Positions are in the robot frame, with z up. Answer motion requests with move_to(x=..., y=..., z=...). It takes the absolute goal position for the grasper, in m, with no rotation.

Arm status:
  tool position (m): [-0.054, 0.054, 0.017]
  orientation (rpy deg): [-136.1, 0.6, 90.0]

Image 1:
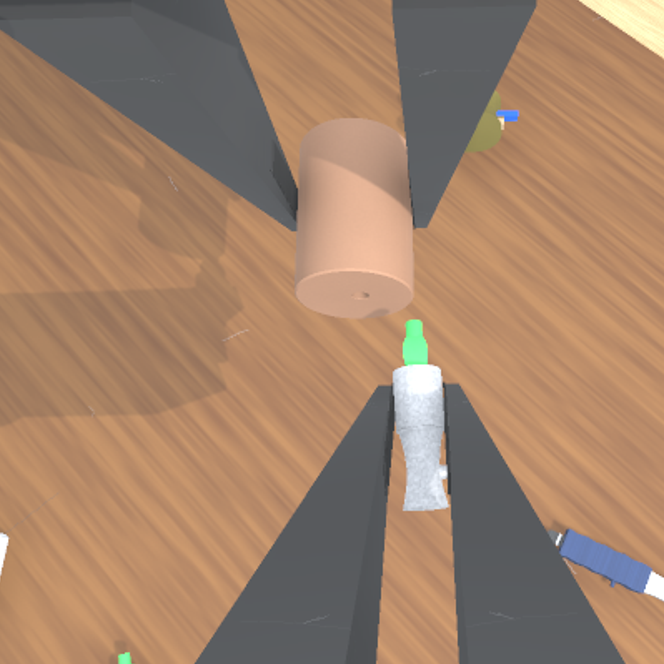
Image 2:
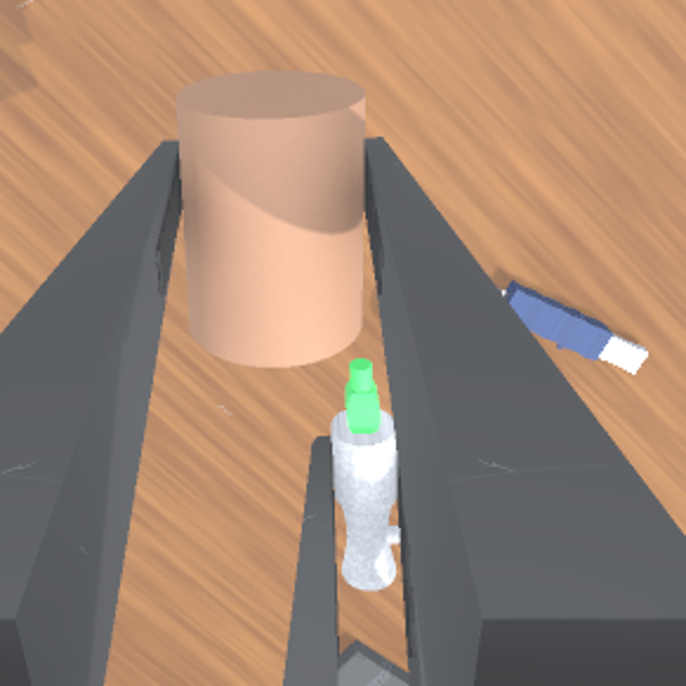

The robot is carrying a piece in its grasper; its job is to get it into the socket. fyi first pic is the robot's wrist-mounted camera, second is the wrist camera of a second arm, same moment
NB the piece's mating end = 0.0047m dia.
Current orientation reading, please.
[-136.1, 0.6, 90.0]
